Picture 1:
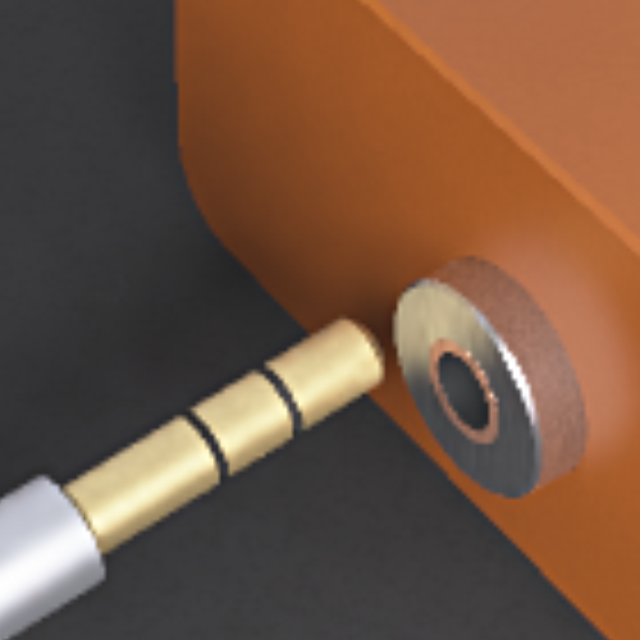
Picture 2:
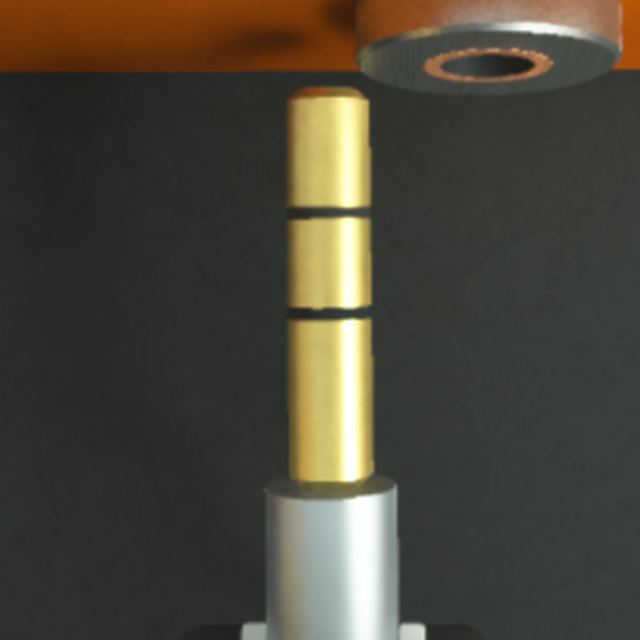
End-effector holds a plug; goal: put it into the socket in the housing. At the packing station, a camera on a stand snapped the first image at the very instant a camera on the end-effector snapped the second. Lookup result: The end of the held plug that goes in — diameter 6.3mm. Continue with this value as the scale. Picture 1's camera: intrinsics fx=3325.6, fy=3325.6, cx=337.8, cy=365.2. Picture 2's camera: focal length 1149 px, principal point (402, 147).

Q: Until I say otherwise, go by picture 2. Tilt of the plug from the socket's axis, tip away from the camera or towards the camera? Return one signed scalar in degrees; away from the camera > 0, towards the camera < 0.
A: -6
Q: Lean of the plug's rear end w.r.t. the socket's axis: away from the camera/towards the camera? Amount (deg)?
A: Away, 6°
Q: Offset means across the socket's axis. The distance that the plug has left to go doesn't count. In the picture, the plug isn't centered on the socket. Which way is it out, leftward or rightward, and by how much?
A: Leftward, 12.1 mm
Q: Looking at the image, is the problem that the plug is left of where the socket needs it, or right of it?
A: It's left of it.
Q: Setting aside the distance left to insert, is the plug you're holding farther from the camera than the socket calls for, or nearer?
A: Farther
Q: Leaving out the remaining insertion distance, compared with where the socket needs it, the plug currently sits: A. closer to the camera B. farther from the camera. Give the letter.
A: B
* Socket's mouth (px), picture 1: (463, 391)
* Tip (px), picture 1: (368, 345)
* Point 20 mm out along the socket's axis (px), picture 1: (260, 498)
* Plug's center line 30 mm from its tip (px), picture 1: (70, 528)
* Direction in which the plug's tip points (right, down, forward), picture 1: [0.80, -0.49, 0.33]
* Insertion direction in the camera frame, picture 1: [0.81, -0.42, 0.41]
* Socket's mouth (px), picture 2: (487, 66)
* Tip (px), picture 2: (327, 90)
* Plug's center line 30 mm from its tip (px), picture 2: (331, 485)
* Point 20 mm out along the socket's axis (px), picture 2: (493, 342)
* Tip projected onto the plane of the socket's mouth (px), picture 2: (327, 82)
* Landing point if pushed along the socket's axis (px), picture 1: (374, 342)
